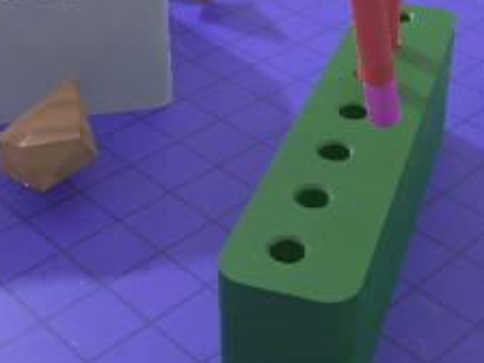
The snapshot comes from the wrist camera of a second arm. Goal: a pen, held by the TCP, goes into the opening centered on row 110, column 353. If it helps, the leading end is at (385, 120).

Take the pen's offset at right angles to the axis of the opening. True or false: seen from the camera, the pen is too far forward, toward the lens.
True
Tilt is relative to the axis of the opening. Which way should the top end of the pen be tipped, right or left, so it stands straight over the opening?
It should be tipped right.
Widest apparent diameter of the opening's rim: 30 px
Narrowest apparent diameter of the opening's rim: 15 px
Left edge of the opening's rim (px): (339, 109)
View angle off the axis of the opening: 58 degrees
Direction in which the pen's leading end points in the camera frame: [0.20, 0.84, 0.51]
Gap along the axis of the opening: 18.3 mm
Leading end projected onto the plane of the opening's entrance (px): (380, 180)
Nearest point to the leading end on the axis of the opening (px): (357, 54)
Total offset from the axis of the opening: 34.7 mm
